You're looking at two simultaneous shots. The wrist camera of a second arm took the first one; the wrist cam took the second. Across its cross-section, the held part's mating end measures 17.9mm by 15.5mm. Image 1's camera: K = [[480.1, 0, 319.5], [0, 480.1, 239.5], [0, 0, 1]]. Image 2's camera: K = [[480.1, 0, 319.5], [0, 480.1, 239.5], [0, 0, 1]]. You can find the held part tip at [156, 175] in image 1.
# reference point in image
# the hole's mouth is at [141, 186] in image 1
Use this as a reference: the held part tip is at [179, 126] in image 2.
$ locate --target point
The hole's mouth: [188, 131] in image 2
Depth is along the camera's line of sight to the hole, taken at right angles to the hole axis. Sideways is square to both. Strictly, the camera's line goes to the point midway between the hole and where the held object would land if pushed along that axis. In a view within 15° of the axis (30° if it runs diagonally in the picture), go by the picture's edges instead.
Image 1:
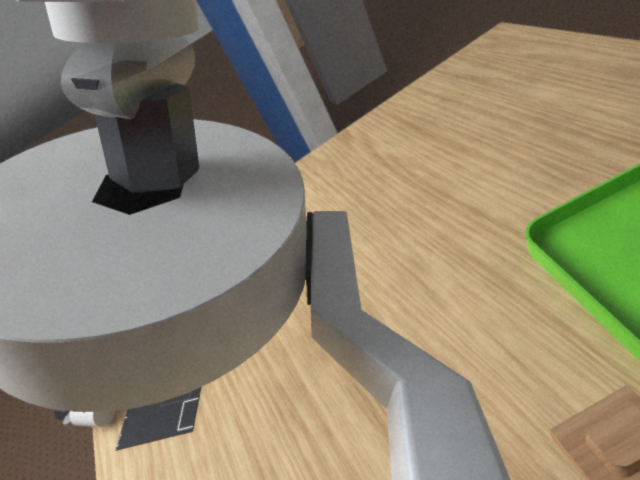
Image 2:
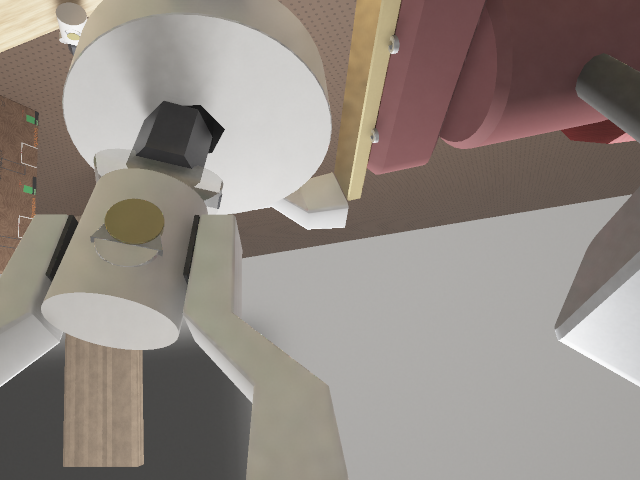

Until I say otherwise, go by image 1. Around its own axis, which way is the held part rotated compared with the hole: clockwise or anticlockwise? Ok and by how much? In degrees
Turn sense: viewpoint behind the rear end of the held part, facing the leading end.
16° clockwise

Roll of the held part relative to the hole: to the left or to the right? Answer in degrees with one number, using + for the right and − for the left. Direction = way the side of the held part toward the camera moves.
-16
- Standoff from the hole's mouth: 1.3 mm
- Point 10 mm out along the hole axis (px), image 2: [185, 157]
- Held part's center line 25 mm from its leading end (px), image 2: [155, 195]
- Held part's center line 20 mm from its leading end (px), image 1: [138, 76]

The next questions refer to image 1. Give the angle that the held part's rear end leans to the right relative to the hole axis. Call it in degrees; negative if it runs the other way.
5

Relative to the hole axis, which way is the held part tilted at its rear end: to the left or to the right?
Right
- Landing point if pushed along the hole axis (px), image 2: [179, 123]
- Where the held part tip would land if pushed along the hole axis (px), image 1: [157, 181]
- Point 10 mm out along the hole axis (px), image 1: [128, 142]
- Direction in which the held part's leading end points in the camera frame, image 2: [0.05, -0.80, 0.60]

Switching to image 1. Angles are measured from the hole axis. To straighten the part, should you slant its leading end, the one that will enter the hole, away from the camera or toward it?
away

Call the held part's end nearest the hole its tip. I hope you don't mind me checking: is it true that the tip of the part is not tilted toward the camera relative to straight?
No

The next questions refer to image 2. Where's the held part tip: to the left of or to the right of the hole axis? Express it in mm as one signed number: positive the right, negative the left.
-2.4

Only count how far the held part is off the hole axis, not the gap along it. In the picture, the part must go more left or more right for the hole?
More right
